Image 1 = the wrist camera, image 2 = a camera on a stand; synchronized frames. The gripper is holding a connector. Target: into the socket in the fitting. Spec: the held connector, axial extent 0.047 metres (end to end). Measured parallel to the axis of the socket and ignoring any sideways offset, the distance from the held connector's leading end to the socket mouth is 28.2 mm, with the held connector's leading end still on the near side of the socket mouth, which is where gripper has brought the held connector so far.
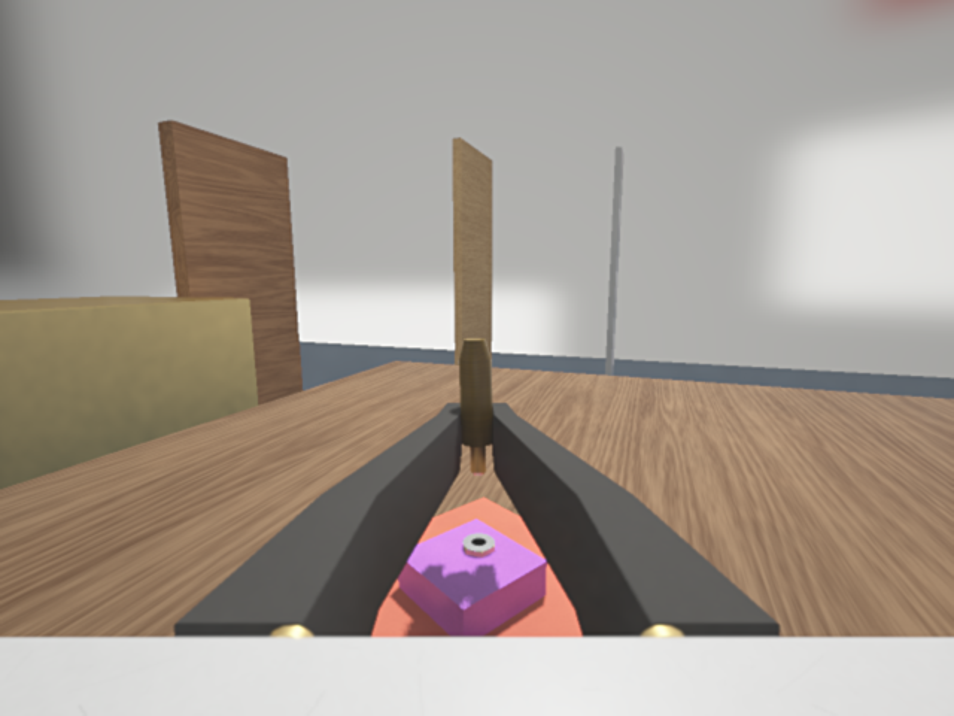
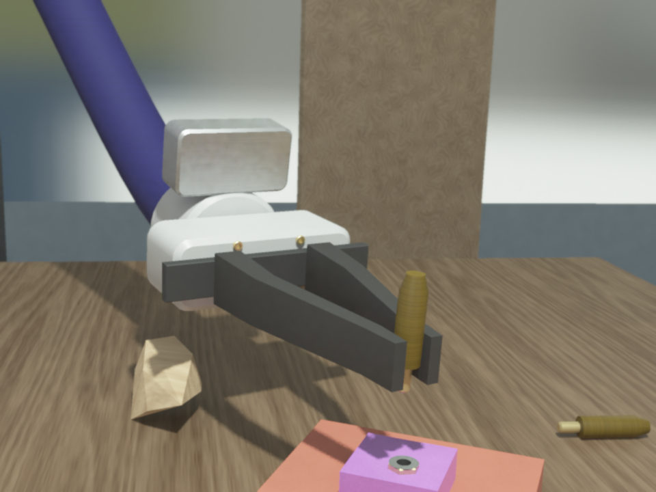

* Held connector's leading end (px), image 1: (478, 473)
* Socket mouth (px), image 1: (478, 542)
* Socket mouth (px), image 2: (403, 462)
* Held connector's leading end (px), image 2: (402, 390)
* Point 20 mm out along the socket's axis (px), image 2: (406, 414)
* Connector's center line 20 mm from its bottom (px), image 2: (408, 341)
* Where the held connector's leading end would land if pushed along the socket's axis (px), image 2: (398, 458)
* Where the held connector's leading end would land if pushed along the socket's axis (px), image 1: (478, 547)

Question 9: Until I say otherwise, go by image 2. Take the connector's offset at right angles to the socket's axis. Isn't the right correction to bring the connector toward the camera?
Yes

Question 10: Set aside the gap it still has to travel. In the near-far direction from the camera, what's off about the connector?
It's too far from the camera.

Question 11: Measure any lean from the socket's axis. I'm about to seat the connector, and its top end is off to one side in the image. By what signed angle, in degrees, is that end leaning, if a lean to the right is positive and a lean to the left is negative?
3.1°

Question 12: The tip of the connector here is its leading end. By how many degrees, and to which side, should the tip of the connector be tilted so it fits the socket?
3.1° to the right

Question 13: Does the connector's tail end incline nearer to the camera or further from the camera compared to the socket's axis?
Nearer
